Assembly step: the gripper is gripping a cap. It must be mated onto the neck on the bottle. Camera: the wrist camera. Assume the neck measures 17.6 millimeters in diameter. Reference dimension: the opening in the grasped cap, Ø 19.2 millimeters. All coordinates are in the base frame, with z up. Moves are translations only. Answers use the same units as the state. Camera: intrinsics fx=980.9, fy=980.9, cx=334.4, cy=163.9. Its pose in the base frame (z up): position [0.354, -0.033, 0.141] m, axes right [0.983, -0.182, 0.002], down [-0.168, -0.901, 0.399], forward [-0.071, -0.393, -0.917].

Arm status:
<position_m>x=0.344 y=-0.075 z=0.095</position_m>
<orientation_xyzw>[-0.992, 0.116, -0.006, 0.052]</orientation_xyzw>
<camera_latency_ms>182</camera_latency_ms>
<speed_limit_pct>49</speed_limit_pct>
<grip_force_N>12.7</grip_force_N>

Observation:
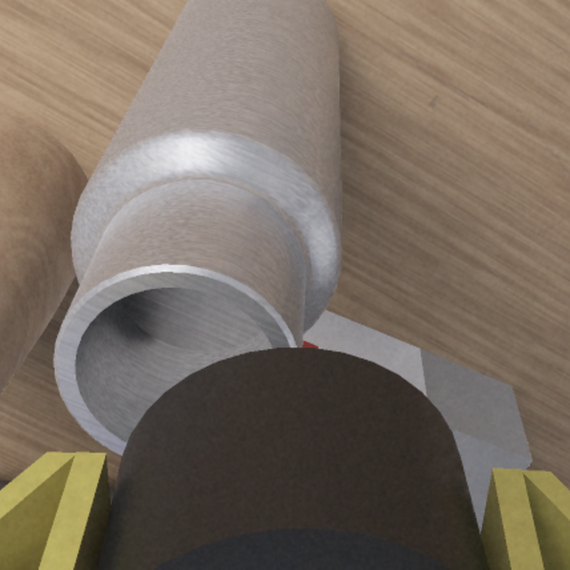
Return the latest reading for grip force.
12.7 N
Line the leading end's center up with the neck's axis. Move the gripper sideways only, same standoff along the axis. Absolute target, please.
x=0.336 y=-0.070 z=0.095
